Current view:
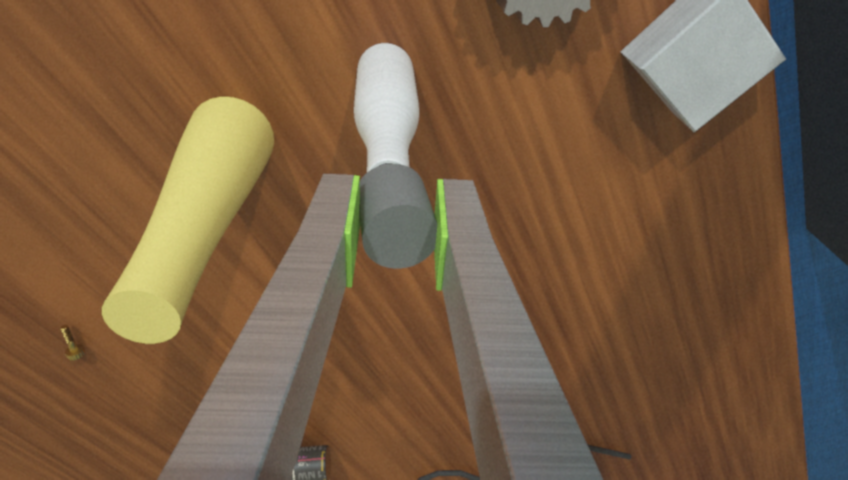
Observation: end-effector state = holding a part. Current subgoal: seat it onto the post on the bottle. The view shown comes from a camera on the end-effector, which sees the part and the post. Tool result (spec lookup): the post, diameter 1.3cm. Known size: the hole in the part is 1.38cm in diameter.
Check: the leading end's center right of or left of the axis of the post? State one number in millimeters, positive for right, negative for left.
0.4
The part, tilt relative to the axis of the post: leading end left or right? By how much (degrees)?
6.2° left
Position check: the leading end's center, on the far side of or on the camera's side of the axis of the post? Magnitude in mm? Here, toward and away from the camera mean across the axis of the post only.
4.0 mm to the camera's side
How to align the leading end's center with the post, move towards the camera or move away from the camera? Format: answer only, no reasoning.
Away
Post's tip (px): [388, 178]
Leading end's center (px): [390, 193]
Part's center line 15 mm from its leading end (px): [398, 224]
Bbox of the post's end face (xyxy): [366, 159, 410, 197]
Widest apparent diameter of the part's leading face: 69 px
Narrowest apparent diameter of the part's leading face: 59 px
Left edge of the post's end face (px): [366, 179]
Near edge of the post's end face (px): [388, 159]
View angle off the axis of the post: 29.9°
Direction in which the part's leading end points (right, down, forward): [-0.17, -0.58, 0.80]
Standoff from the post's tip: 15.0 mm
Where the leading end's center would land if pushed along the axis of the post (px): [389, 166]
